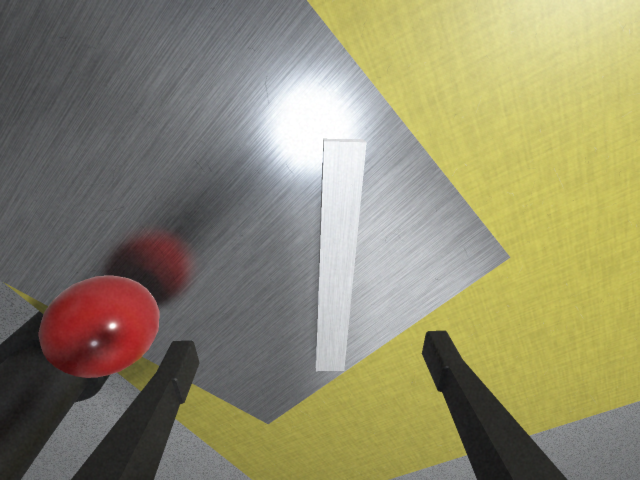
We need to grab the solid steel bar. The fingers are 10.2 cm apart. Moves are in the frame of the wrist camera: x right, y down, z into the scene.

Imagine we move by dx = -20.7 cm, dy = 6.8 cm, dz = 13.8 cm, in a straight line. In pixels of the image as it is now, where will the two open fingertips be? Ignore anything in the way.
(28, 371) and (143, 366)

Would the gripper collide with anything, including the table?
Yes.
